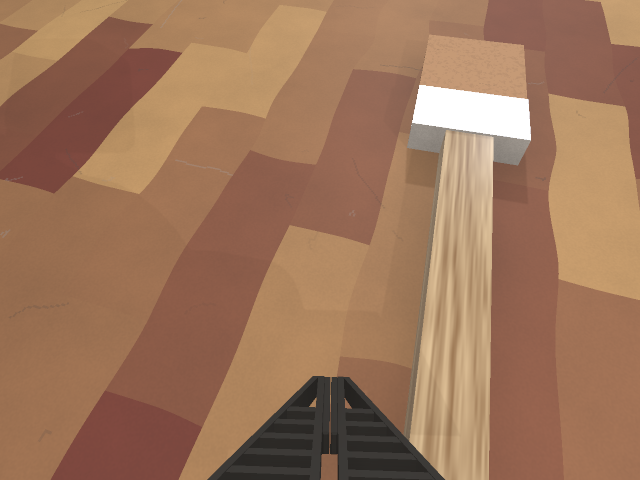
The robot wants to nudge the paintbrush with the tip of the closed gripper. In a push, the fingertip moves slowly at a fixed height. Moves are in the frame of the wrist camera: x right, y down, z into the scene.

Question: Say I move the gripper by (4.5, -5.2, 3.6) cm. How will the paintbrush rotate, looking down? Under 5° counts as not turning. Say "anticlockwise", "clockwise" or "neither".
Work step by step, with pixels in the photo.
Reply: The push goes from (330, 385) to (454, 200).
In the photo, it goes mostly up.
The center of mass is at (464, 155). Projected to the push's height, it's at (466, 150).
The push's line passes right of the center of mass.
Pushing up, right of the center of mass, turns it counterclockwise.
Answer: anticlockwise

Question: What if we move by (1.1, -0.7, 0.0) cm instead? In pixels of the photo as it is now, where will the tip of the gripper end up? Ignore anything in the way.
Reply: (372, 359)

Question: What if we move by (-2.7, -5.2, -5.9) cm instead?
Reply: (106, 120)
